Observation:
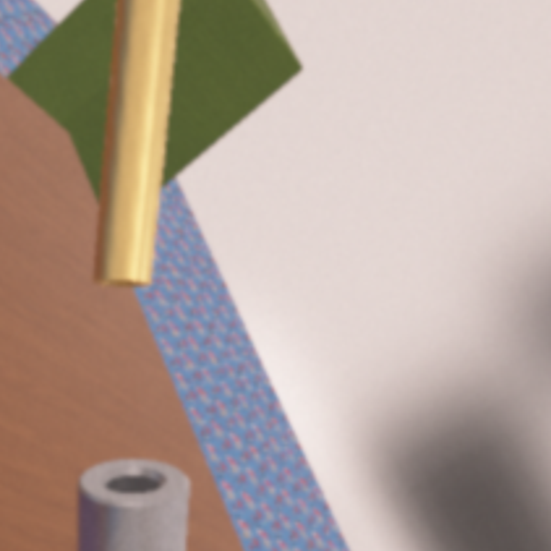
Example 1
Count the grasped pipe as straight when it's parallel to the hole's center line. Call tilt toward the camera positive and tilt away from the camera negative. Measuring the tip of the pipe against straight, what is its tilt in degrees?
+21°

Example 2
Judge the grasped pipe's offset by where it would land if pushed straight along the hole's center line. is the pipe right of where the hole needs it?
no

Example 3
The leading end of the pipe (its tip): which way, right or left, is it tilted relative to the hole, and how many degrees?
Left, 4°

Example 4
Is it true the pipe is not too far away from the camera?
Yes
